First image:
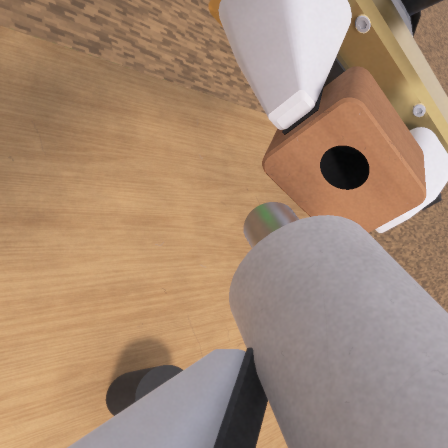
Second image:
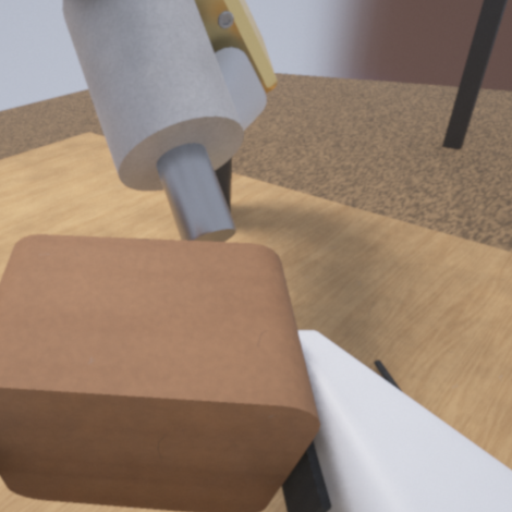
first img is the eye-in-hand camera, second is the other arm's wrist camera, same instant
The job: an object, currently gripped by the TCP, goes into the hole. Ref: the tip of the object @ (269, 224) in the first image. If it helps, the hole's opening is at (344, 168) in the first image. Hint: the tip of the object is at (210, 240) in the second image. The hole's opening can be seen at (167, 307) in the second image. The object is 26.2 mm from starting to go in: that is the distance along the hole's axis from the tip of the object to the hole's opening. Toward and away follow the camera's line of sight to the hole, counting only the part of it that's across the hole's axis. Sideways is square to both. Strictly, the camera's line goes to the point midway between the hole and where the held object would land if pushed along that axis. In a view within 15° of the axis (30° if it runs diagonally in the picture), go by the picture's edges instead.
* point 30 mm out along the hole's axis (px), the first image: (330, 242)
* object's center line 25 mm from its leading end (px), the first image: (320, 298)
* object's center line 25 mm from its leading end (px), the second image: (174, 139)
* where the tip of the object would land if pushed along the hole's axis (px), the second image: (219, 348)
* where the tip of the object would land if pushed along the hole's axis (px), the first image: (292, 162)
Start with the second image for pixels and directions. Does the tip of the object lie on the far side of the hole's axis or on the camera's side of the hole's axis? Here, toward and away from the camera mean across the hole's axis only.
far side
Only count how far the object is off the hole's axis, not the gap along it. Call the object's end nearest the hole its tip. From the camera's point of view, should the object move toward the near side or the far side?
Toward the near side.
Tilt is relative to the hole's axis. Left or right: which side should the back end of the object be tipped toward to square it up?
Right
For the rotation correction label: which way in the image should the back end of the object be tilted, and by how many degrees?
Right, 16°
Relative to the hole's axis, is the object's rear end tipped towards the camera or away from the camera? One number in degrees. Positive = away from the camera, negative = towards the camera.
-30
